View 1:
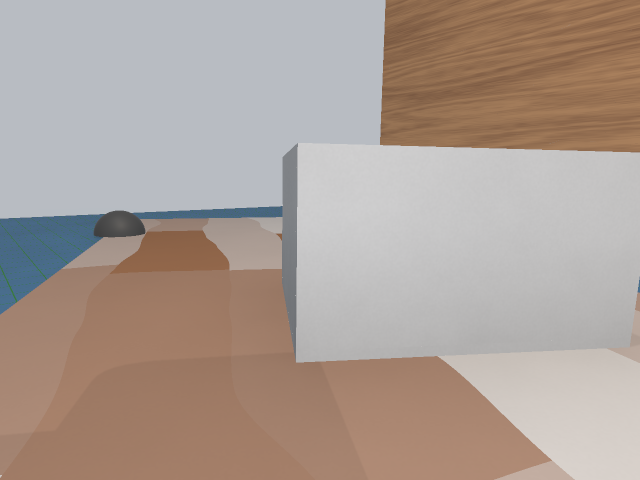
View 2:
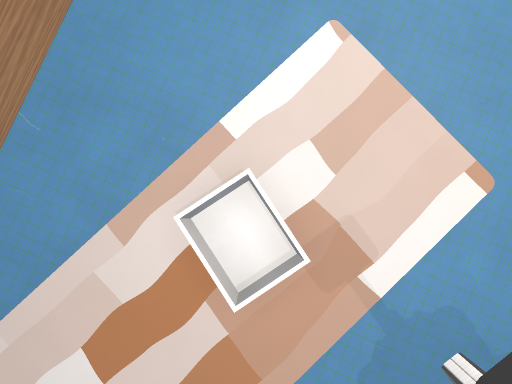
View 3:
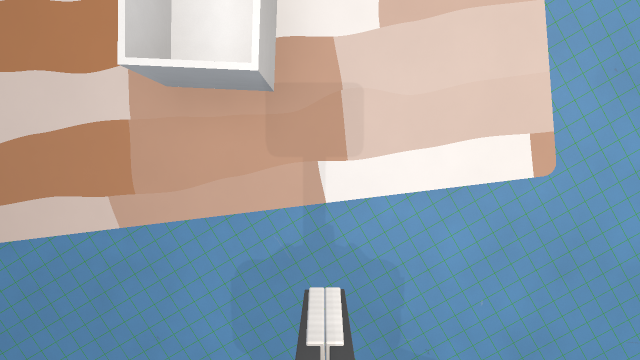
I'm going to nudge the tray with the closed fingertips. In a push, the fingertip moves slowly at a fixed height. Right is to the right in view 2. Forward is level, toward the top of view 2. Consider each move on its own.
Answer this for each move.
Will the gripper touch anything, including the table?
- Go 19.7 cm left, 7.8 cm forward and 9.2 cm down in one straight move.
Yes.
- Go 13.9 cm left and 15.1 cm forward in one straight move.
No.
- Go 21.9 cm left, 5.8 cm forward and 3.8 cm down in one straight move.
No.
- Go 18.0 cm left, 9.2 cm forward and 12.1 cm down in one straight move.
Yes.
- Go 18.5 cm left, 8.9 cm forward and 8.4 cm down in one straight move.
Yes.
